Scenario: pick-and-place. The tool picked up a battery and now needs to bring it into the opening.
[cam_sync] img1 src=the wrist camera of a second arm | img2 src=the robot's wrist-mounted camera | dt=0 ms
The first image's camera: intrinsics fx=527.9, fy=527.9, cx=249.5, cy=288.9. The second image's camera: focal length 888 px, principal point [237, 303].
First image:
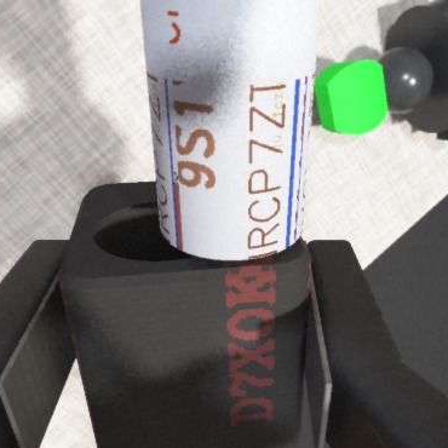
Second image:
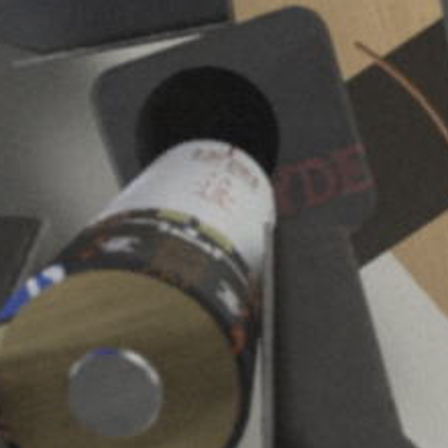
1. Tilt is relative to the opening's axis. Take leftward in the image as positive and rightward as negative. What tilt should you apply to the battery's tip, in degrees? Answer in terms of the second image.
2°

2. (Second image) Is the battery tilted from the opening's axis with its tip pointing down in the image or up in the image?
up

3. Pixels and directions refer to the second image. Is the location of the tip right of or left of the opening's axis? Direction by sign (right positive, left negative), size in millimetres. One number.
-0.3

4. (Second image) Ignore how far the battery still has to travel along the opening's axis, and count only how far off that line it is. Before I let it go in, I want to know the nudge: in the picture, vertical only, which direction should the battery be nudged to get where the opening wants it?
Up

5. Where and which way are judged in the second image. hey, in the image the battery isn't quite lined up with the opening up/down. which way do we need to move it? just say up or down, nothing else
up
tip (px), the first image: [231, 225]
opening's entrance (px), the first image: [166, 227]
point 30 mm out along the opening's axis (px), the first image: [144, 4]
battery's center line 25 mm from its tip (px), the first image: [230, 42]
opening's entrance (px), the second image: [207, 141]
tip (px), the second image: [205, 210]
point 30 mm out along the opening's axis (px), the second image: [192, 164]
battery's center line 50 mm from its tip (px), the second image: [155, 310]
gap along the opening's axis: 1.1 mm
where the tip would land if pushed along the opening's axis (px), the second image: [205, 209]
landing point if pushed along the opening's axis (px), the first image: [231, 232]

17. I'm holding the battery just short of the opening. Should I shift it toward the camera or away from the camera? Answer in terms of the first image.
I should shift it away from the camera.

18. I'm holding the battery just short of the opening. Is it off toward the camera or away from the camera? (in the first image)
It's off toward the camera.

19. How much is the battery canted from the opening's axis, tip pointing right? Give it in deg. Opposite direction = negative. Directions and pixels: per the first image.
-1

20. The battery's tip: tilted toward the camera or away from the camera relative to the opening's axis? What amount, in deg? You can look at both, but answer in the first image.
away, 3°
